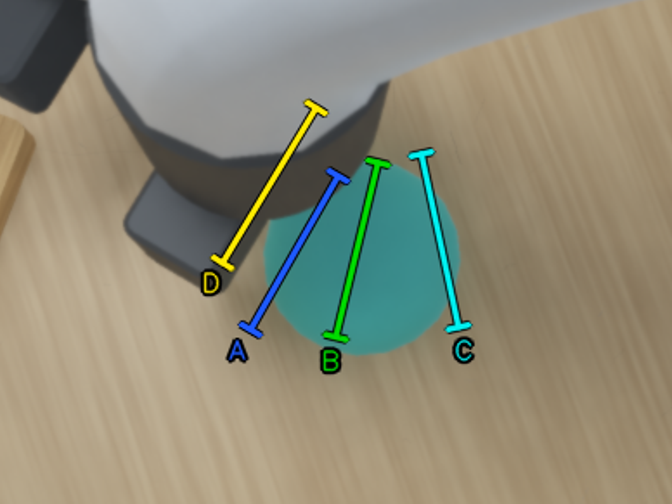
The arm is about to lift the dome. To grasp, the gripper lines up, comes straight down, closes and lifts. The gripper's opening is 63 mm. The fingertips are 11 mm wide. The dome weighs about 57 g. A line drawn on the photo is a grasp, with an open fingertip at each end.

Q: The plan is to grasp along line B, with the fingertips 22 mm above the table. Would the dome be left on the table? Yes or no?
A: Yes
